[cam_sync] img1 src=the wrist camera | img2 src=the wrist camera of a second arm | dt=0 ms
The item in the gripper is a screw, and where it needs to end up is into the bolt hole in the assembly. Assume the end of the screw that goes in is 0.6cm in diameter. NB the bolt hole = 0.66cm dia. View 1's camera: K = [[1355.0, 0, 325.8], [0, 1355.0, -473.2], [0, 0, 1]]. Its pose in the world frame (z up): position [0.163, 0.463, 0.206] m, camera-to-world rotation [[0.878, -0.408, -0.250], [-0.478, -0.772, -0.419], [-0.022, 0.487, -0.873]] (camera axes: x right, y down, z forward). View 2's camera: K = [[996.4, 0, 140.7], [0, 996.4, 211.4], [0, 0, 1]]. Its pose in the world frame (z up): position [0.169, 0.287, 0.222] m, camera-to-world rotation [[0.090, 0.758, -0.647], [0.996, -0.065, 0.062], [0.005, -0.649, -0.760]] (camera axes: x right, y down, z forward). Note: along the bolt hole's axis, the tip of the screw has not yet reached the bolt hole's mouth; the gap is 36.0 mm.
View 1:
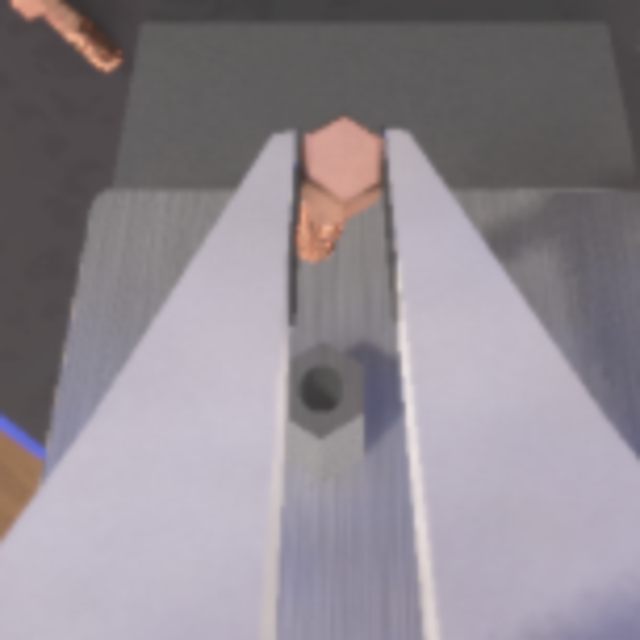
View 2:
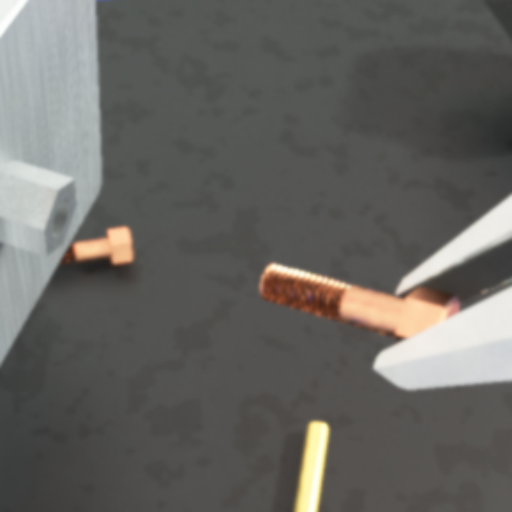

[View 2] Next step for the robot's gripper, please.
Tilt the screw's rear end 19° away from the camera, pivoting on its tip. Then push it straight in.
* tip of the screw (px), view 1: (313, 238)
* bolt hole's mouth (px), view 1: (321, 388)
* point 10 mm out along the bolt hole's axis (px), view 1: (319, 349)
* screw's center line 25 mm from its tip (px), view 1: (340, 170)
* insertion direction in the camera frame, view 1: [0.03, 0.87, 0.49]
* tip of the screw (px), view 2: (268, 282)
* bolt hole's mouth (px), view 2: (60, 217)
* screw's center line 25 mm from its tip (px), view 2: (421, 324)
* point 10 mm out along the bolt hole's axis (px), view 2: (116, 235)
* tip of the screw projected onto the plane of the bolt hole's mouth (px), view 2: (60, 216)
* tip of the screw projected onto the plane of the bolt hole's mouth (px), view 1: (321, 390)
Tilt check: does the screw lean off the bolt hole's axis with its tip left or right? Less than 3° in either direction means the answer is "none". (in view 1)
left
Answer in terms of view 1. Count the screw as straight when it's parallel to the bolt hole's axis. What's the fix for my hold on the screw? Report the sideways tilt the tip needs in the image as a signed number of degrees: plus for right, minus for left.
8°
